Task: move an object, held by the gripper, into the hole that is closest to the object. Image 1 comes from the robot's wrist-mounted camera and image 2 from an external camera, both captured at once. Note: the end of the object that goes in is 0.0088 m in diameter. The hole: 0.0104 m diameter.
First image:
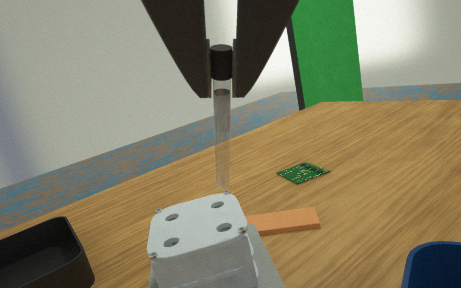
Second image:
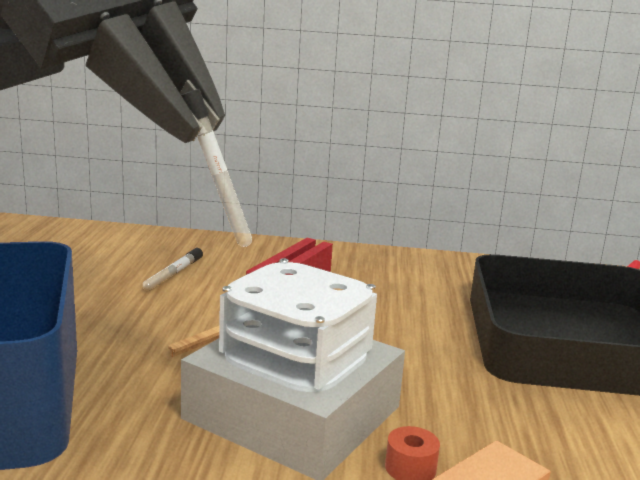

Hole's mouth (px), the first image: (223, 227)
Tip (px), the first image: (223, 188)
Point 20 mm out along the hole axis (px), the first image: (217, 199)
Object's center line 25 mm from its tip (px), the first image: (222, 155)
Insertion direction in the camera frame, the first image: [0.21, 0.94, 0.27]
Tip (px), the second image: (246, 245)
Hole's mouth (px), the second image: (253, 289)
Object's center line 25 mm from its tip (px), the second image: (231, 203)
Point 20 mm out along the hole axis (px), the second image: (254, 256)
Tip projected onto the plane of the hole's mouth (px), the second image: (245, 291)
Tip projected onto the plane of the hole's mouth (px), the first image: (232, 226)

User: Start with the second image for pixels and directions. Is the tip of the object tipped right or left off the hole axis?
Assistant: Right

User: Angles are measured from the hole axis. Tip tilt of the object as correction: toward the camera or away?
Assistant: As correction, the tip should be tilted 5° away from the camera.

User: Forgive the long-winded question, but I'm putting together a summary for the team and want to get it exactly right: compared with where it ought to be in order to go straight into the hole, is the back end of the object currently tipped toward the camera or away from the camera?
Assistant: Away

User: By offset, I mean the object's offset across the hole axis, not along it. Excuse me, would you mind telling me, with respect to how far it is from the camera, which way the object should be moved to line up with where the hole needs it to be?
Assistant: Farther from the camera

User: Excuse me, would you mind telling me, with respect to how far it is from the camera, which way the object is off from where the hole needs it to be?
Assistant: Too near the camera
